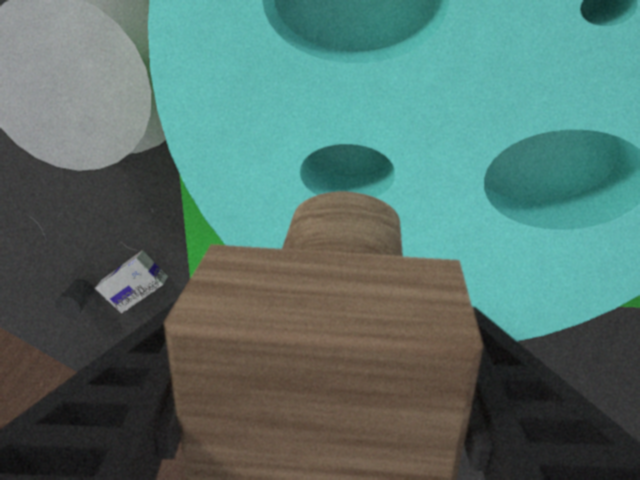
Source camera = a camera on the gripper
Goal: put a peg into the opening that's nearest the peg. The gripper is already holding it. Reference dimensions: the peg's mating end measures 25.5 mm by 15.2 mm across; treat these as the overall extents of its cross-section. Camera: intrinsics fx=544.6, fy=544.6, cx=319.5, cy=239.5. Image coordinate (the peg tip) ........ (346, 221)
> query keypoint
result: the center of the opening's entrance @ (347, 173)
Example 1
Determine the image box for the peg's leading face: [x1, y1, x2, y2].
[293, 191, 400, 249]
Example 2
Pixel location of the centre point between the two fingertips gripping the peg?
(326, 312)
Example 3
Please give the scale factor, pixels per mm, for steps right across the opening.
3.3
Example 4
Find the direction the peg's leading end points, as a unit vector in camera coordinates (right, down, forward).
[0.10, -0.45, 0.89]
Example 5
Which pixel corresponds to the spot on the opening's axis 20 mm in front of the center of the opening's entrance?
(346, 198)
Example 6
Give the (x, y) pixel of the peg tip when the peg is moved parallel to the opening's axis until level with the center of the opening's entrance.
(347, 166)
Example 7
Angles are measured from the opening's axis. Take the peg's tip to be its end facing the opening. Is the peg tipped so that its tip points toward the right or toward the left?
Its tip points toward the right.
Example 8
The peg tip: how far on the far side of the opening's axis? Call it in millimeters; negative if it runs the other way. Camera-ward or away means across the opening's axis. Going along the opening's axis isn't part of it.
-2
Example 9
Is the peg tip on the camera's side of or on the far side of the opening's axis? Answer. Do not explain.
camera's side
